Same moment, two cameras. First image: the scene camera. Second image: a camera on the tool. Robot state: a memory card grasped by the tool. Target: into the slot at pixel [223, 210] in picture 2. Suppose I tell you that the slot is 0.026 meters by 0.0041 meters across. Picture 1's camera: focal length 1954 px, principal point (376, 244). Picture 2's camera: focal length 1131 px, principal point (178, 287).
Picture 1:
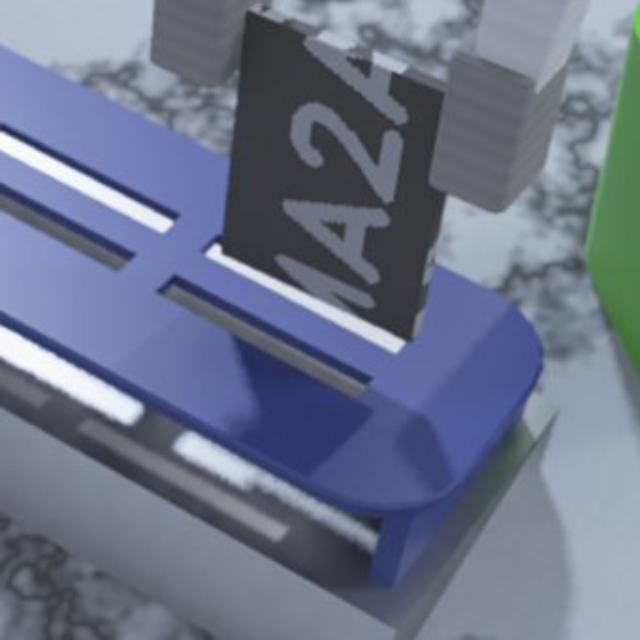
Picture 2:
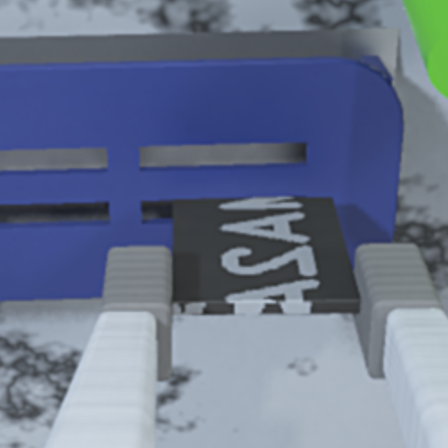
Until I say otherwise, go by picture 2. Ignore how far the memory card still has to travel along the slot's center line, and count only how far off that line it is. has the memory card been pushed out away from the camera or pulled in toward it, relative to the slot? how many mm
pulled in toward the camera, 3 mm
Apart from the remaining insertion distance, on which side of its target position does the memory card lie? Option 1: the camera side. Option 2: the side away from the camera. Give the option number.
1
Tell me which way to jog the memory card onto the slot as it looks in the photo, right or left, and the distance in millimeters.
Left, 5 millimeters
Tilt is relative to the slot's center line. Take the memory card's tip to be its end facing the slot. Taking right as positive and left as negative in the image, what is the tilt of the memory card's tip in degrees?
2.7°
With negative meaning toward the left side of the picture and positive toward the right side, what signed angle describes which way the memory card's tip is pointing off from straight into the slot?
+2.7°
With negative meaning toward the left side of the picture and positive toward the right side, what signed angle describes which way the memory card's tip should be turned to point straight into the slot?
-2.7°
